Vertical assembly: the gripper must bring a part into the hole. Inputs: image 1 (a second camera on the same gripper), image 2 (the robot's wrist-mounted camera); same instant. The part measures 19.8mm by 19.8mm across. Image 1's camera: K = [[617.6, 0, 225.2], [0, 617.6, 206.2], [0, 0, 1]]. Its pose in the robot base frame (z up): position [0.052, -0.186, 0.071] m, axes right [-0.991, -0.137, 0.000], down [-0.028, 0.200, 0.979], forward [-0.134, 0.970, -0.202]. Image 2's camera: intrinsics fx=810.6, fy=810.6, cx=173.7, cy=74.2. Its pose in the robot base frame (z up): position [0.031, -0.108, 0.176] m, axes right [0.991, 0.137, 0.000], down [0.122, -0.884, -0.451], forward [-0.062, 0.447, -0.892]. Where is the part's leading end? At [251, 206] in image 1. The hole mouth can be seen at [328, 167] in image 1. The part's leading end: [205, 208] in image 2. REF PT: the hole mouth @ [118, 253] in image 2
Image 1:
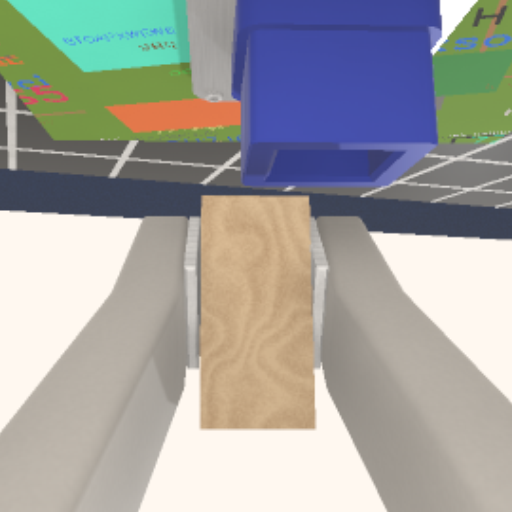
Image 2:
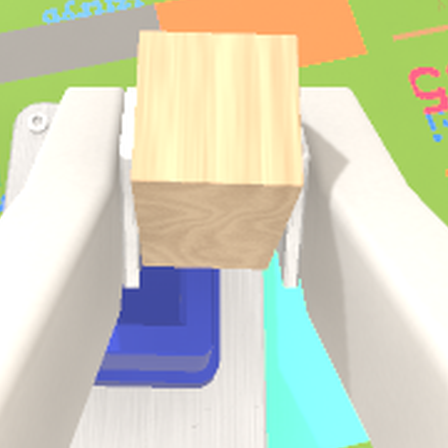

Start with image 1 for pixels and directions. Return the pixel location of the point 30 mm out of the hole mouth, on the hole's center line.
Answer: [334, 327]

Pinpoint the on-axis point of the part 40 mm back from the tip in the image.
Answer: [253, 417]

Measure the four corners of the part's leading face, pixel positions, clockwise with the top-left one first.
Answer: [201, 195], [309, 196], [294, 216], [202, 215]

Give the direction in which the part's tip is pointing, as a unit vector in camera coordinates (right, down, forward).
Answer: [0.00, -0.98, 0.20]

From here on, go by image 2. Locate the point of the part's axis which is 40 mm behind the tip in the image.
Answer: [217, 106]

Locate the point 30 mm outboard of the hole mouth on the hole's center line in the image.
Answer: [104, 197]

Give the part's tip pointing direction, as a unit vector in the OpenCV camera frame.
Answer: [0.00, 0.45, 0.89]

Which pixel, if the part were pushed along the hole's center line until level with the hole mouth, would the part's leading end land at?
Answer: [204, 219]

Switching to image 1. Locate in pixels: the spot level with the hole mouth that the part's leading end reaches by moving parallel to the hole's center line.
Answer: [251, 175]

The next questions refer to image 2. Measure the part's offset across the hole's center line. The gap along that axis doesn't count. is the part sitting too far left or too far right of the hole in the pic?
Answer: too far right

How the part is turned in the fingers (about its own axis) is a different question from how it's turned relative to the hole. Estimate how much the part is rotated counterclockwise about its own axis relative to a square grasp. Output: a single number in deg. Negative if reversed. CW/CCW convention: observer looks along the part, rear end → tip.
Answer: -2

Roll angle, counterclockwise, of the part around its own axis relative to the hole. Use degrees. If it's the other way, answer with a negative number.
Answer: 0

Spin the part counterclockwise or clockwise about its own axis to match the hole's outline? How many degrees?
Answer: 0°

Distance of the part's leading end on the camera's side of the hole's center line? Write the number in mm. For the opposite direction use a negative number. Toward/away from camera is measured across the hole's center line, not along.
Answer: -5.1

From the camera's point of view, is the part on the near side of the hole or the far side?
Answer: The far side.

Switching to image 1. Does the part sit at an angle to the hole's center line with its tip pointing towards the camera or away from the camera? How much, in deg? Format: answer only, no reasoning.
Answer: 0°
